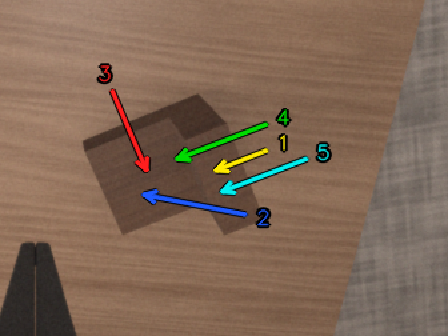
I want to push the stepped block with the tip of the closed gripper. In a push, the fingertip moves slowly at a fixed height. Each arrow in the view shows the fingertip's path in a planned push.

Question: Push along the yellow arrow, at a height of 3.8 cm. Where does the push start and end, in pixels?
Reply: From (266, 150) to (216, 170)

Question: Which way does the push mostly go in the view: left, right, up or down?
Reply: left

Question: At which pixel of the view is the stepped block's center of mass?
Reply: (179, 165)

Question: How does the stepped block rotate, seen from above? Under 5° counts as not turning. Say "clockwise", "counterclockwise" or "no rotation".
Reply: no rotation
